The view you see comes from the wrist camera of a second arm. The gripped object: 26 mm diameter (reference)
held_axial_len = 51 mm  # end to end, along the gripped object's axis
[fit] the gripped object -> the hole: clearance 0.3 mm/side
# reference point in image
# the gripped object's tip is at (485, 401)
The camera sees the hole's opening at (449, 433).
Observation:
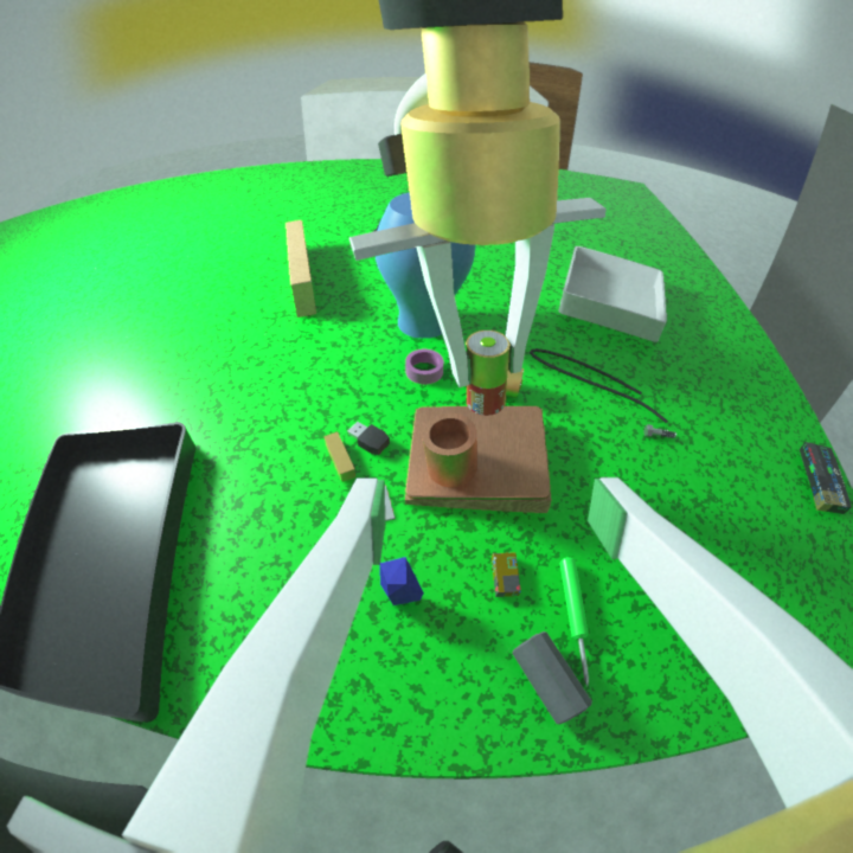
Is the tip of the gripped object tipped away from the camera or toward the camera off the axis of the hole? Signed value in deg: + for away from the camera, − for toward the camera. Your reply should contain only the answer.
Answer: -0.8

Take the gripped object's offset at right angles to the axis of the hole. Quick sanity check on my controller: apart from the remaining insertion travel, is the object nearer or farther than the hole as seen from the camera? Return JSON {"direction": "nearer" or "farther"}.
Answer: {"direction": "farther"}

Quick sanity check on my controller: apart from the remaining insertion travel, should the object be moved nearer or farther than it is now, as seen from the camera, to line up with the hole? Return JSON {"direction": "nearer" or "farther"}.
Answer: {"direction": "nearer"}

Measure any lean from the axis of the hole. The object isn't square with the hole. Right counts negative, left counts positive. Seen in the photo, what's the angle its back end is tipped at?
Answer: -1.7°
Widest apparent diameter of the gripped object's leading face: 39 px
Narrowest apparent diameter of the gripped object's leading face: 27 px
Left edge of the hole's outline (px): (429, 434)
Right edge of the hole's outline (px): (469, 432)
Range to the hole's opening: 30.4 cm
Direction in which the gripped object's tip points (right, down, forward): [0.06, 0.66, 0.75]
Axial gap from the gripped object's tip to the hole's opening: 7.2 mm
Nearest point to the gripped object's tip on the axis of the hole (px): (448, 426)
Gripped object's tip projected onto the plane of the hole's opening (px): (485, 409)
